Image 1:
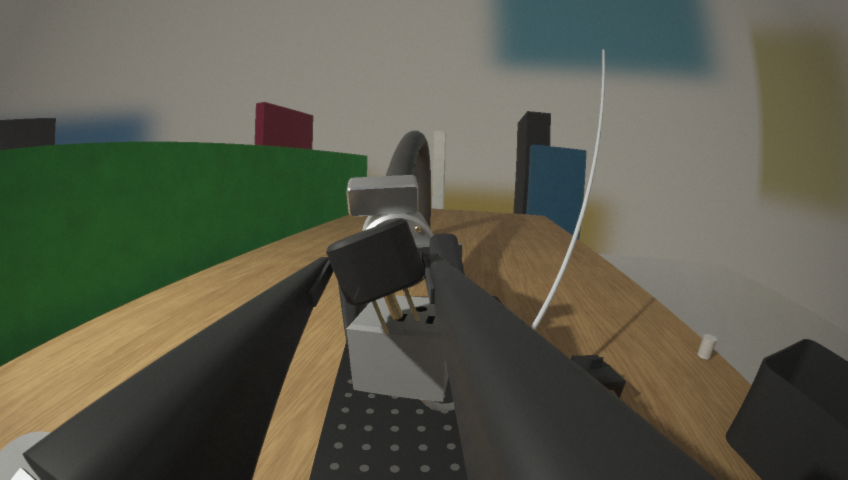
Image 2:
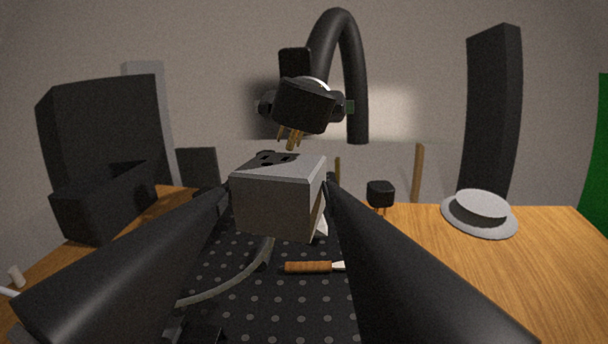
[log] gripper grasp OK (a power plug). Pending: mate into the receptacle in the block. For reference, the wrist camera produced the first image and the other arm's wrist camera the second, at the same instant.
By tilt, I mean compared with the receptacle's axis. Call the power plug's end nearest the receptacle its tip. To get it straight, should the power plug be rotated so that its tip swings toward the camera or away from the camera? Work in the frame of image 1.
Away from the camera
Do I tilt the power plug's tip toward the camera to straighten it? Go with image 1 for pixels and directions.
No.
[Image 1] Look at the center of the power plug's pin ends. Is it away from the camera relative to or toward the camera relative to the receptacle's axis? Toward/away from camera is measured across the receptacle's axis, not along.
toward
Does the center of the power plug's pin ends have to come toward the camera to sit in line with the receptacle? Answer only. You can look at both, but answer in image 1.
no
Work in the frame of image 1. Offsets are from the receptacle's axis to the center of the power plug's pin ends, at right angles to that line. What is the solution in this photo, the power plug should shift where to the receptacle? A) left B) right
B
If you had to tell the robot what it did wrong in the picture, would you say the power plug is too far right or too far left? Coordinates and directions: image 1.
I'd say it's too far left.
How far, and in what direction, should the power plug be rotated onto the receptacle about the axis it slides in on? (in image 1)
24 degrees clockwise
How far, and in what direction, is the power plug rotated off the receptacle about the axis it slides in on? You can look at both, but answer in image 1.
24 degrees counterclockwise
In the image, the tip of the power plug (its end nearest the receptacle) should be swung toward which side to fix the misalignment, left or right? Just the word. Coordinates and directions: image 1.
left
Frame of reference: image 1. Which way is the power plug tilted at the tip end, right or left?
Right
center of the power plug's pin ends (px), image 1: [400, 322]
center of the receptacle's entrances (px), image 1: [418, 313]
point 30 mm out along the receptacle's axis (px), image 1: [417, 249]
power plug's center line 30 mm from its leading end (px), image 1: [372, 253]
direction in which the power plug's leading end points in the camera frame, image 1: [0.35, 0.93, 0.13]
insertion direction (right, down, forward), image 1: [0.01, 0.98, 0.22]
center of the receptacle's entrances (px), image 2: [271, 160]
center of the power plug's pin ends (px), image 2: [288, 145]
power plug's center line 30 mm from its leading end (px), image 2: [303, 99]
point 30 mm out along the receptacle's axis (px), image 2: [268, 106]
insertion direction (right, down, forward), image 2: [0.03, 0.93, 0.38]
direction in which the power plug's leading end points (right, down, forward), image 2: [-0.31, 0.84, 0.45]
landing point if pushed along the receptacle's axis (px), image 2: [288, 152]
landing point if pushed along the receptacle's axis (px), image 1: [400, 330]
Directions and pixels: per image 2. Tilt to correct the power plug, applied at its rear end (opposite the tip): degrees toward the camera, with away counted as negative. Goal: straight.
-8°
